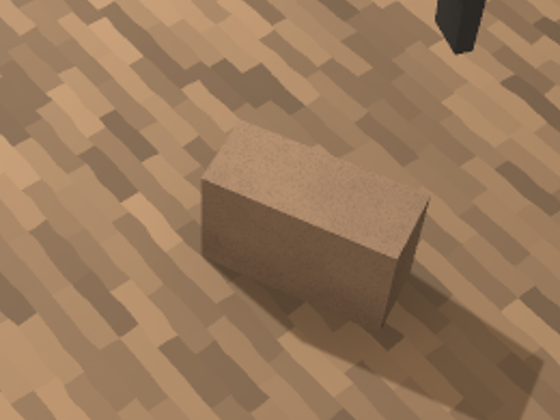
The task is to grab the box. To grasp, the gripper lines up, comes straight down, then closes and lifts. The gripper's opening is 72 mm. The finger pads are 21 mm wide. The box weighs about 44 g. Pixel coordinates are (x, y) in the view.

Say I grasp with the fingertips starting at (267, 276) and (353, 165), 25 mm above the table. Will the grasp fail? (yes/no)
no
